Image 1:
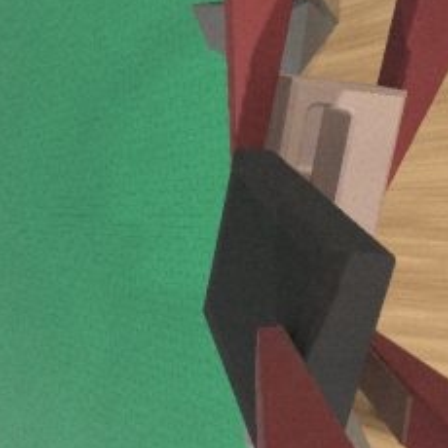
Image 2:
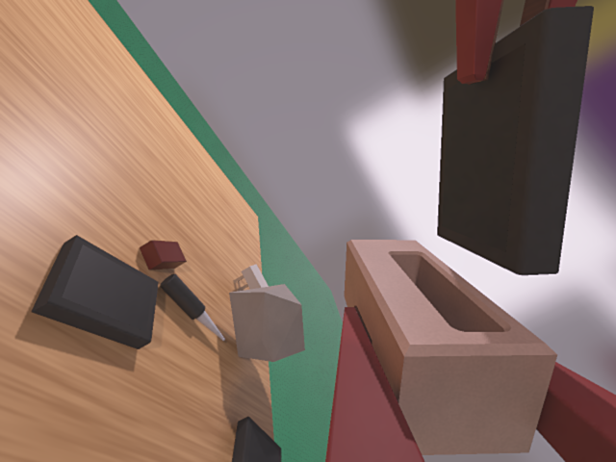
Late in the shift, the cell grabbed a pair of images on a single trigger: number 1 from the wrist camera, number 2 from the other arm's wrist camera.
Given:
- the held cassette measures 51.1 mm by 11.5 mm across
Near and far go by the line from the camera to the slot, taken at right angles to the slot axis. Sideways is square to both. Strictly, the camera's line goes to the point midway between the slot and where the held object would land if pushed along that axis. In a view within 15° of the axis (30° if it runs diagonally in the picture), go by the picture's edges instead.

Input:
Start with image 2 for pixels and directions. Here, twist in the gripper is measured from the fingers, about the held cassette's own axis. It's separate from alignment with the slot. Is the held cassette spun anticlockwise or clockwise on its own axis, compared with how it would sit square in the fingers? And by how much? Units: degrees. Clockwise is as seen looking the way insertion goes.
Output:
6 deg clockwise

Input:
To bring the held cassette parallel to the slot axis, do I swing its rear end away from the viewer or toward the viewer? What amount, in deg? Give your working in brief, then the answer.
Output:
If it were straight, the held cassette would be seen about 74° from end-on
It's seen about 75° from end-on
Its rear end leans 75 - 74 = 1° away from the viewer, so its leading end points toward the viewer
=> 1 deg toward

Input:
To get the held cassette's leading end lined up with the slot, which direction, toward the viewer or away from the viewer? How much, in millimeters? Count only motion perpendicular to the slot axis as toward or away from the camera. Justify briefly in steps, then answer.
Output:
Image 2: leading end at (483, 249), slot at (433, 280)
Image 1: leading end at (237, 235), slot at (315, 198)
Let g be the gap along the axis, d the offset away from image 2's camera, and s the offset to the right in image 2
s ≈ 13.0 mm
In image 2 it looks 13.6 mm out along the axis: 0.92 g + 0.39 d - 0.03 s = 13.6
In image 1 it looks 21.4 mm across the axis (down is positive): 1.0 d = 21.4
Solving: g = 6.1 mm, d = 21.4 mm
=> 21.4 mm toward

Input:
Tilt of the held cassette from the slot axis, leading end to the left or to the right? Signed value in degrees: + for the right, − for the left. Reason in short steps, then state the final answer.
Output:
Leading end at (483, 249)
50 mm back along its center line: (494, 98)
If it were straight, that would be at (512, 95)
The difference has a component of 16.7 px to the left
At about 3.82 px/mm, that's 16.7 / 3.82 = 4.4 mm
Its rear end leans asin(4.4 / 50) = 5° that way, so its leading end points to the right
=> 5
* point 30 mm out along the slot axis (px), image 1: (358, 232)
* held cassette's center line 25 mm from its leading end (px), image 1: (264, 278)
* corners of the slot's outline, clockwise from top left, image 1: (310, 105), (354, 110), (319, 283), (279, 280)
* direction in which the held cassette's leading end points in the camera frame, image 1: [-0.09, -0.31, 0.95]
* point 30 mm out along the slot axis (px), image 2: (446, 185)
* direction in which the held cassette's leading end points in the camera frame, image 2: [0.05, 0.98, 0.20]
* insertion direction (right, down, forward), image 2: [-0.01, 0.96, 0.28]
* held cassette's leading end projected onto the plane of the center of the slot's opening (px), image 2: (480, 265)
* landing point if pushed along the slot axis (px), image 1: (233, 229)

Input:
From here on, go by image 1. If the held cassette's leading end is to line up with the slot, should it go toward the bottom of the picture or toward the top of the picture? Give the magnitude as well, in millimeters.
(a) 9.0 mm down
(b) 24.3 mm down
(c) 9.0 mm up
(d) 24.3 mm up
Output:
c

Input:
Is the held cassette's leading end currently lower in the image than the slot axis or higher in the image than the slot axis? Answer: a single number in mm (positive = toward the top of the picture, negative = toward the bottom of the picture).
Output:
-9.0
